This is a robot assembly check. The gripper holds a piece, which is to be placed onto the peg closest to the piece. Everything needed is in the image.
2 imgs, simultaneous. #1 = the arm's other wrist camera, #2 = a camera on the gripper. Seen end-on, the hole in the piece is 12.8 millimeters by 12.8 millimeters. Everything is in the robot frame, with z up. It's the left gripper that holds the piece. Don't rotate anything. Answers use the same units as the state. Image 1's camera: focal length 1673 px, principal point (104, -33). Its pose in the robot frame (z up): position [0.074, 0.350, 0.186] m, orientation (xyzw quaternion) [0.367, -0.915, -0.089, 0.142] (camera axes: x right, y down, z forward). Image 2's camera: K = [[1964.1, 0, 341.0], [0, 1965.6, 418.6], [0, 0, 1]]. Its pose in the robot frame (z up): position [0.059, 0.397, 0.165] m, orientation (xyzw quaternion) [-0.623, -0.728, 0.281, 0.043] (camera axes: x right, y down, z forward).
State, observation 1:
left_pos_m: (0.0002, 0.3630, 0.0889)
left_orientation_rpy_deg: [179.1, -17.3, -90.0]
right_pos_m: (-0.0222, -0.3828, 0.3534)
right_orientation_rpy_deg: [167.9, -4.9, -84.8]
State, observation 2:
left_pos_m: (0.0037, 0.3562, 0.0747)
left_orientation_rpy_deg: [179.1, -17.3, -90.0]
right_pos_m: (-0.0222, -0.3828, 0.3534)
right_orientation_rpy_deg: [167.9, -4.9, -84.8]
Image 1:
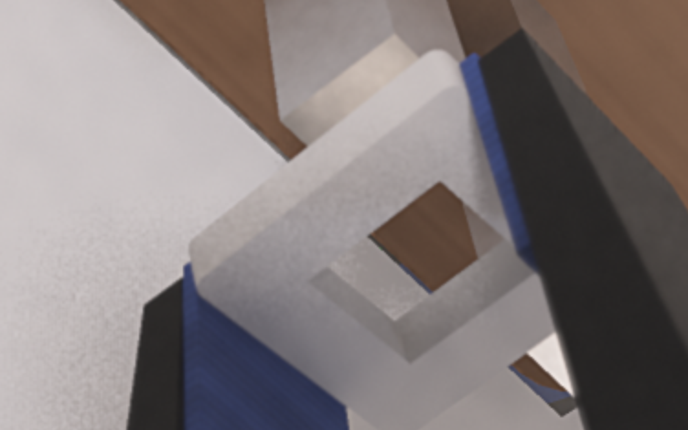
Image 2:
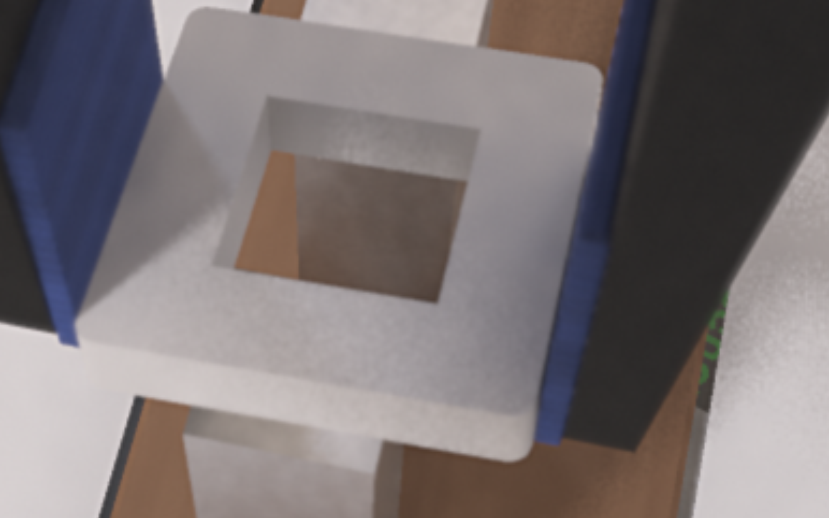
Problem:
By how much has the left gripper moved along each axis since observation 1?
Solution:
(0.0035, -0.0068, -0.0142)
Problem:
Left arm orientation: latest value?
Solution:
[179.1, -17.3, -90.0]
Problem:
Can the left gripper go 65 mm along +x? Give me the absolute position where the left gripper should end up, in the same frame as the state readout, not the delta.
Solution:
(0.0687, 0.3562, 0.0747)
